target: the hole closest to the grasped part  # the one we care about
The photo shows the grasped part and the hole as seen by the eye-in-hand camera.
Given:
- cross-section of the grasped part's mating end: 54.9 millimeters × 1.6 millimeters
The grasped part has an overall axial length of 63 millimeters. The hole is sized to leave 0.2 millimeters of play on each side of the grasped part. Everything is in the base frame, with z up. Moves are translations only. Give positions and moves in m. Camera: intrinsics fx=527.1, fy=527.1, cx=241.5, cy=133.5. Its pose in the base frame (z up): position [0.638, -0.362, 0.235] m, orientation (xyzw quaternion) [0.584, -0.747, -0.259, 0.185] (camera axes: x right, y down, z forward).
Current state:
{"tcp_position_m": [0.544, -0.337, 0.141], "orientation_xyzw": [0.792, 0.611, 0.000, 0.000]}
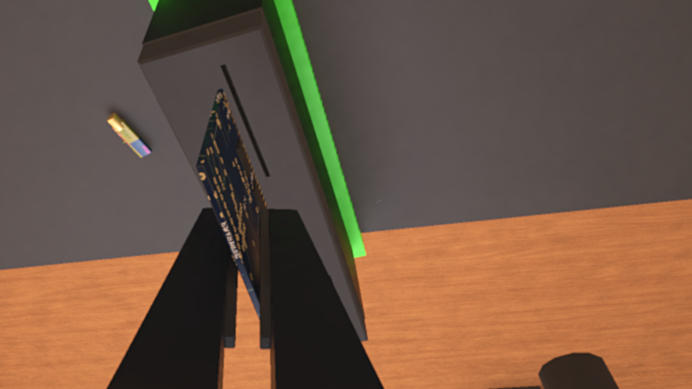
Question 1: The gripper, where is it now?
[0.544, -0.337, 0.141]
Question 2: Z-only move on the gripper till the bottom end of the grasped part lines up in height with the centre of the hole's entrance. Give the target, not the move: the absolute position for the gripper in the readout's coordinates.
[0.544, -0.337, 0.108]
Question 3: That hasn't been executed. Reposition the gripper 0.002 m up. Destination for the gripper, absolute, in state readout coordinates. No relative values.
[0.544, -0.337, 0.143]
